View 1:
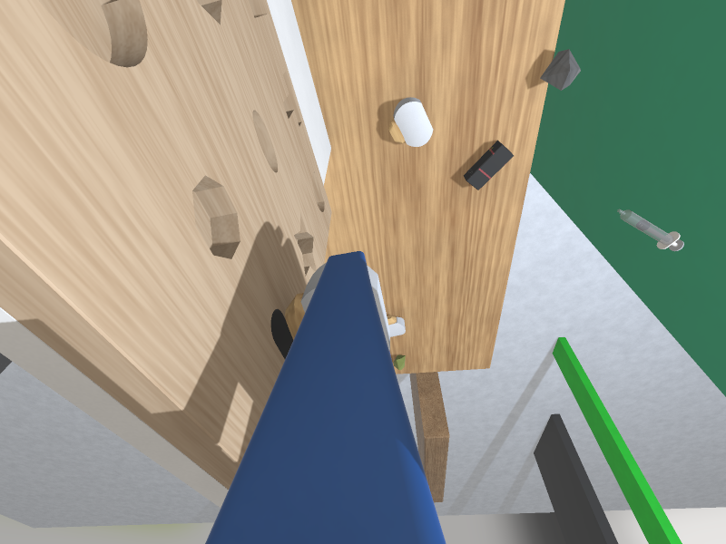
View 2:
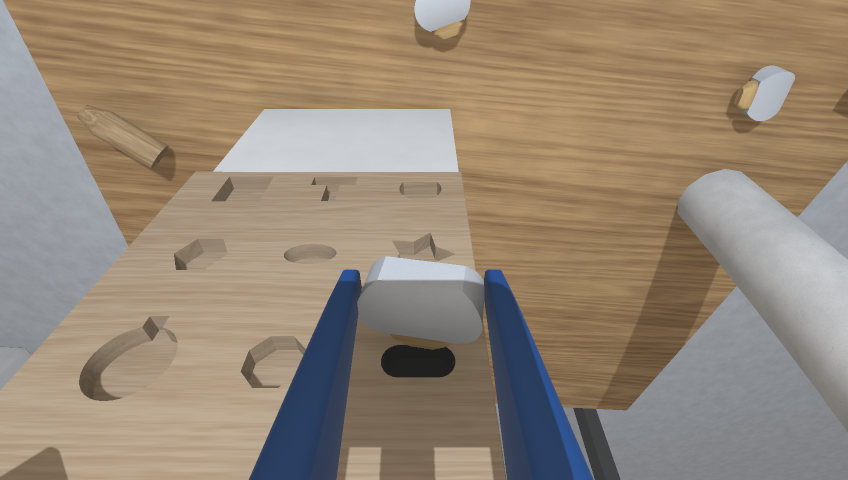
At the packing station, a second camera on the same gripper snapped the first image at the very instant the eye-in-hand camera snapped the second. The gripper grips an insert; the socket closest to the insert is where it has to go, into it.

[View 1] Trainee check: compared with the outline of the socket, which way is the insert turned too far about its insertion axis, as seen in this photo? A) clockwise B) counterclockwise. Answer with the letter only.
A
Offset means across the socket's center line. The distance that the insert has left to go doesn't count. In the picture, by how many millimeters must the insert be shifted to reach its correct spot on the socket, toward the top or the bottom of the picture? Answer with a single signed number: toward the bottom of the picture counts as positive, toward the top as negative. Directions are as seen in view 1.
+5.2 mm
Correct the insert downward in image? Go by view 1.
Yes
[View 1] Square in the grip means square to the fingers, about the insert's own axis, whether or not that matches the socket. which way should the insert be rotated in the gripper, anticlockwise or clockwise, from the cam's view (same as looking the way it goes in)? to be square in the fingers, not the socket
anticlockwise
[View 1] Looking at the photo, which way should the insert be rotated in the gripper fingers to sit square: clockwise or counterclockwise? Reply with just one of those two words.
counterclockwise
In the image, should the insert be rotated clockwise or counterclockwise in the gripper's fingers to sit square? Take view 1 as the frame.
counterclockwise
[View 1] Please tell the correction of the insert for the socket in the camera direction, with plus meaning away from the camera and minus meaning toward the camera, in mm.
-6.8 mm
